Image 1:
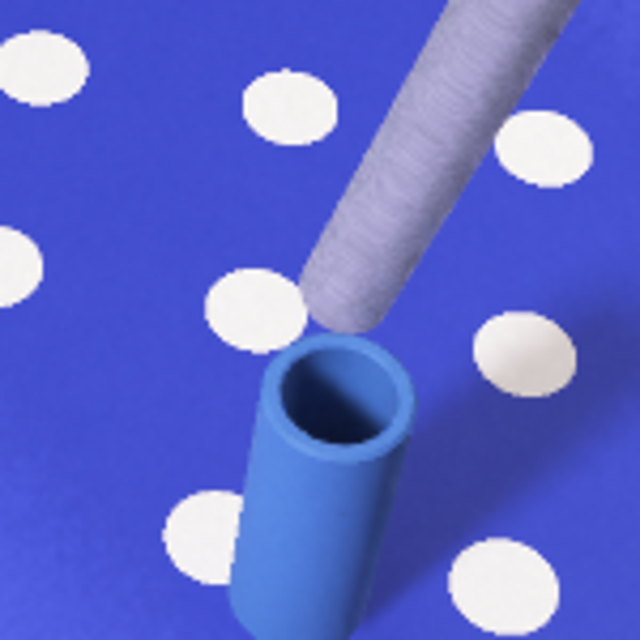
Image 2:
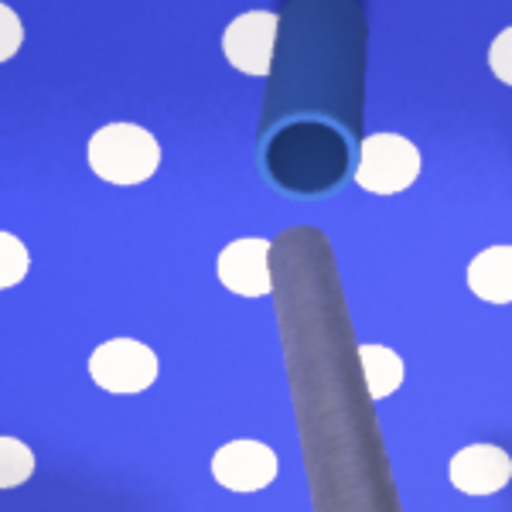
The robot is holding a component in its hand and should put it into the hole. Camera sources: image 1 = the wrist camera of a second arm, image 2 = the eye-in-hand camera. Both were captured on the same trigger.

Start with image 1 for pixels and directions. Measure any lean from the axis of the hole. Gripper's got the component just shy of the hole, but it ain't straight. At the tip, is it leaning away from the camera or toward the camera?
Away
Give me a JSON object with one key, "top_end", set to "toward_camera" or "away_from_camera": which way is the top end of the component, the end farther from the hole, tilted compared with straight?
{"top_end": "toward_camera"}
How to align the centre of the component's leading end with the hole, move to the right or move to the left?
right
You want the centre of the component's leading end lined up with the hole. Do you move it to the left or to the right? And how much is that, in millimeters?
right, 1.2 mm
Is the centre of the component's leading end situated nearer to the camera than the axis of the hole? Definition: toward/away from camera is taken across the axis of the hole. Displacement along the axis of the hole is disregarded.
yes
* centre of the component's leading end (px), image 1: (344,291)
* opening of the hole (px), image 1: (340,393)
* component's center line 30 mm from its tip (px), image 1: (470,76)
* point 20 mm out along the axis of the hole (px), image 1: (373,237)
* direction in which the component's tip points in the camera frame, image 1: [-0.17, 0.46, 0.87]
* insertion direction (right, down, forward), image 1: [-0.04, 0.60, 0.80]
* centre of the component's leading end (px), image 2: (298,253)
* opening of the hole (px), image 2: (307,157)
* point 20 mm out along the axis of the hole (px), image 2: (294,269)
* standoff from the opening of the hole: 15.0 mm
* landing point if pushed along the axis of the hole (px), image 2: (307,172)
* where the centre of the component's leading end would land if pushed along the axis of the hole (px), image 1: (321,406)
